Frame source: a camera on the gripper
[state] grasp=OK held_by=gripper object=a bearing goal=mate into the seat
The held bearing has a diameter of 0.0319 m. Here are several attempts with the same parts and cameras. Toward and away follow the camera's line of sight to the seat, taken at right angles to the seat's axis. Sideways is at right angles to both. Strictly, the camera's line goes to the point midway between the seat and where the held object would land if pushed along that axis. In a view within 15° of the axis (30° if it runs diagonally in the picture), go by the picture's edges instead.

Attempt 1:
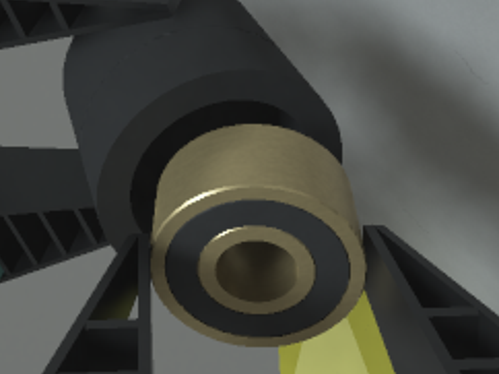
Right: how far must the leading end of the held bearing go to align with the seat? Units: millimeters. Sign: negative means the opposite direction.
-3

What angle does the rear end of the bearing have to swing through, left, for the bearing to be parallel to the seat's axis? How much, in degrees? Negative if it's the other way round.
-18
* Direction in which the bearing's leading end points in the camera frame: [0.10, -0.44, 0.89]

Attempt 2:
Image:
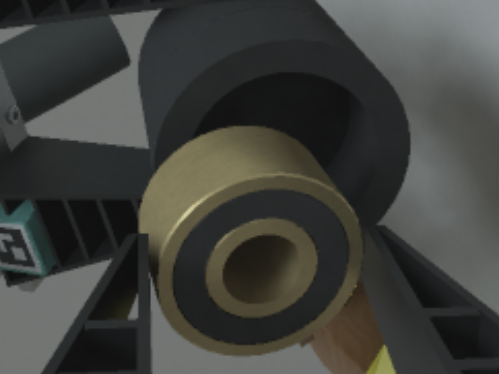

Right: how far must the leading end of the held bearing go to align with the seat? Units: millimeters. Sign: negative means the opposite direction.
11

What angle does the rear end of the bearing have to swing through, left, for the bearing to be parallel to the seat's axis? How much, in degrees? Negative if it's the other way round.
5
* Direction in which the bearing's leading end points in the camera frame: [-0.17, -0.32, 0.93]

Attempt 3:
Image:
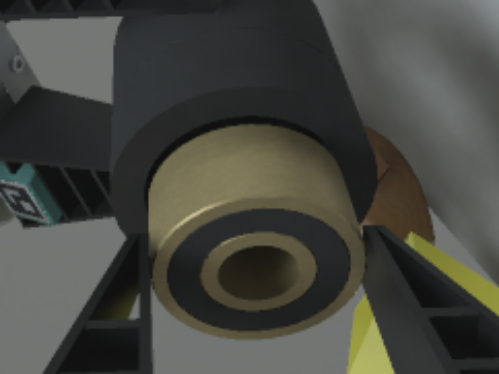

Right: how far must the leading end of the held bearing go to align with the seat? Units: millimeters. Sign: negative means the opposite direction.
0

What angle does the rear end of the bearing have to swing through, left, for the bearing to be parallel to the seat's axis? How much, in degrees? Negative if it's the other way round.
0
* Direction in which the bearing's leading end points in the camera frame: [-0.01, -0.53, 0.85]

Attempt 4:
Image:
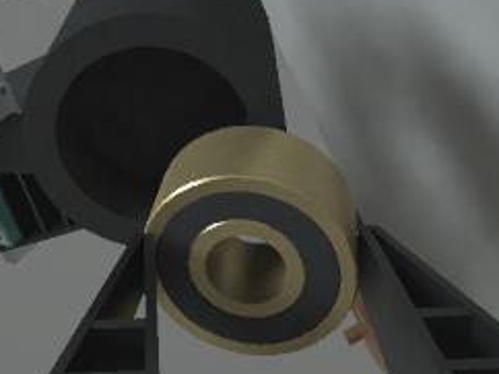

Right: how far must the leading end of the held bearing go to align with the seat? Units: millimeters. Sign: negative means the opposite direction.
-18

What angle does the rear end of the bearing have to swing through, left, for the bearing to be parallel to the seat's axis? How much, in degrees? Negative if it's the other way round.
-7
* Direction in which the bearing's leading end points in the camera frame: [0.23, -0.35, 0.91]

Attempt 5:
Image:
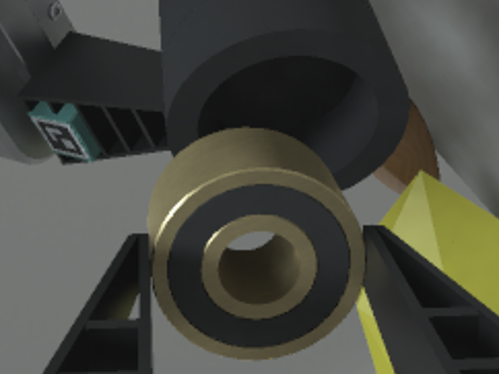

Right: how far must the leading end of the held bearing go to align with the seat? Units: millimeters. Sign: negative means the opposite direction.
10

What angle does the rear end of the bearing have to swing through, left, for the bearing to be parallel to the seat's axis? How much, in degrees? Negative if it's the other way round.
5
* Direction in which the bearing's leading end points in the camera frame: [-0.02, -0.25, 0.97]

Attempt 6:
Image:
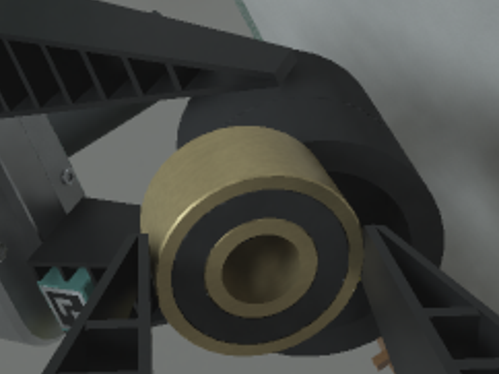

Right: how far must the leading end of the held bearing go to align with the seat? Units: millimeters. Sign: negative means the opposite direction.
11

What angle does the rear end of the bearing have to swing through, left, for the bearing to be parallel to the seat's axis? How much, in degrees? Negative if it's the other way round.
8
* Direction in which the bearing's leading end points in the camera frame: [-0.14, -0.32, 0.94]

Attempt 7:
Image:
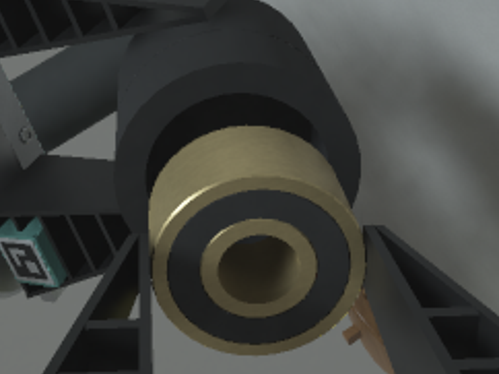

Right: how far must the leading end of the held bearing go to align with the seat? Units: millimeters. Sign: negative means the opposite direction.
0

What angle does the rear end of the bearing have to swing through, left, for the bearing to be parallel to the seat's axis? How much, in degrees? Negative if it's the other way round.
0
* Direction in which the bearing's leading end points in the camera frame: [-0.01, -0.32, 0.95]

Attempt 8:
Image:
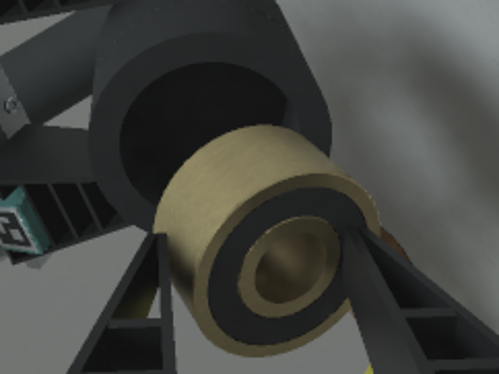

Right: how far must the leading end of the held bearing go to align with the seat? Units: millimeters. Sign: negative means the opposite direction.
-4

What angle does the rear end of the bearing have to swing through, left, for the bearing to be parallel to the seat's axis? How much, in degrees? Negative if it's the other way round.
20
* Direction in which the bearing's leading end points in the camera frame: [-0.35, -0.31, 0.88]
